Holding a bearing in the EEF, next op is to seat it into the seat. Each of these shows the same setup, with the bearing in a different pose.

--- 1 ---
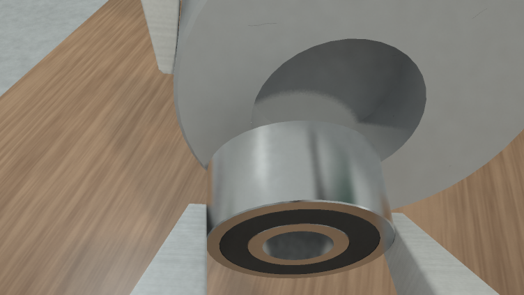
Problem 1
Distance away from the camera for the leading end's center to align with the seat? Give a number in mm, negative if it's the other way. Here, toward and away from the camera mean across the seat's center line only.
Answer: -6
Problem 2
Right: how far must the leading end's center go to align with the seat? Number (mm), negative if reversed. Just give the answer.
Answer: 15
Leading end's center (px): (291, 174)

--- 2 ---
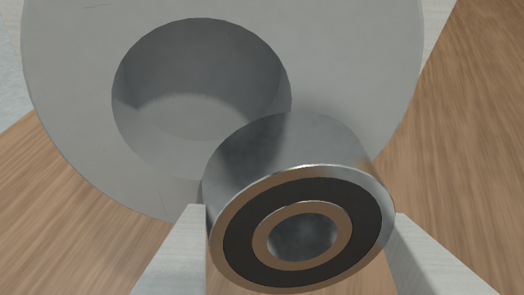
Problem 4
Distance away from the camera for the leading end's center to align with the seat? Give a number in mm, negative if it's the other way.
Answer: -24
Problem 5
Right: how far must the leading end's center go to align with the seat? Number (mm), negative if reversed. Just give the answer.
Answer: -20
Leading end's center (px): (283, 182)

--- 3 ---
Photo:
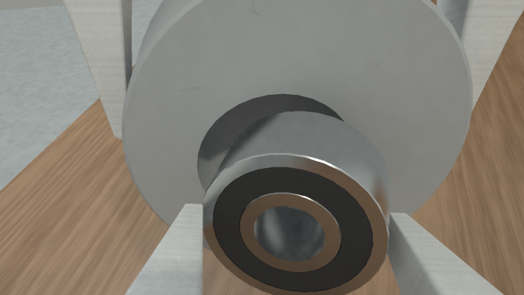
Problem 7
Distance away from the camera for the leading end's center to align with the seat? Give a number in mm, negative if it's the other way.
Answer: -2
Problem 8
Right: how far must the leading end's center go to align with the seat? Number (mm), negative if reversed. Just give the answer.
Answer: -6
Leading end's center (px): (302, 186)
